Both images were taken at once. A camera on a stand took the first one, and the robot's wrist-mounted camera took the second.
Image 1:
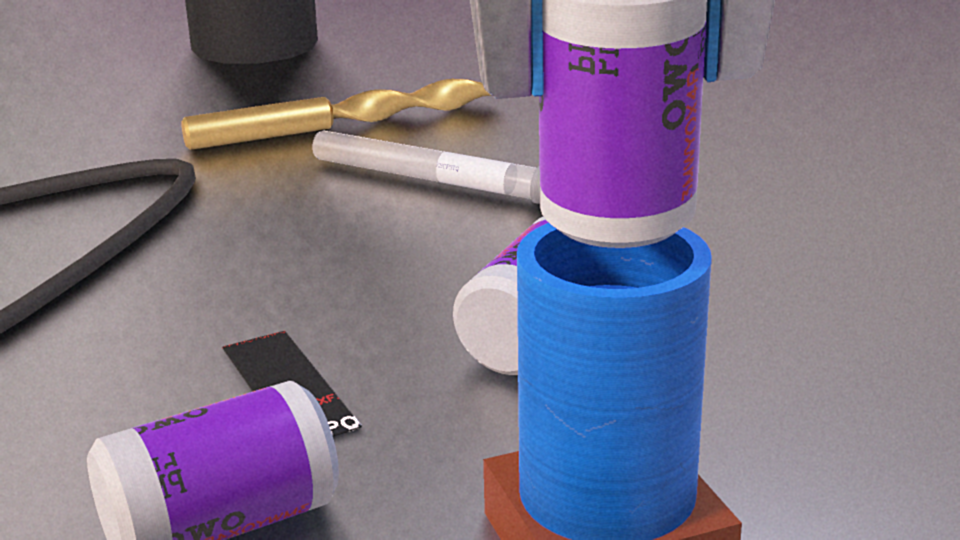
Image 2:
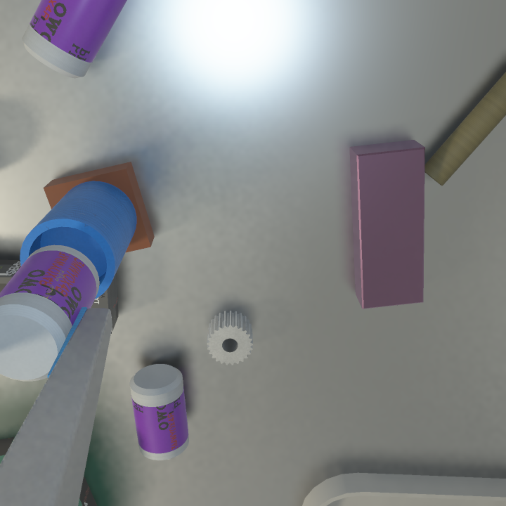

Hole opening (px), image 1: (613, 252)
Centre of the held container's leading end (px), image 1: (617, 217)
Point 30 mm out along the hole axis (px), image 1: (618, 70)
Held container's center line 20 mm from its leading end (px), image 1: (619, 96)
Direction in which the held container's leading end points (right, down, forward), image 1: [0.04, 0.87, 0.50]
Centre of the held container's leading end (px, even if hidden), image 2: (63, 276)
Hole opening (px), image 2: (67, 263)
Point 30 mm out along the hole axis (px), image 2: (39, 305)
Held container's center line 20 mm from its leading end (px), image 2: (43, 308)
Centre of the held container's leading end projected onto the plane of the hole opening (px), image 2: (68, 267)
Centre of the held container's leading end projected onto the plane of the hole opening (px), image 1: (616, 257)

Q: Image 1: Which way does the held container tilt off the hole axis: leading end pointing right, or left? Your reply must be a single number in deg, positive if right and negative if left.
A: 0

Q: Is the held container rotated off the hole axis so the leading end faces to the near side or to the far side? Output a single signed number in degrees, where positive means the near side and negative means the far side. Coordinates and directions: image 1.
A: -3

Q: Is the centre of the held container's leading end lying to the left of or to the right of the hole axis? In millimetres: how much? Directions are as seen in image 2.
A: Right, 0.1 mm
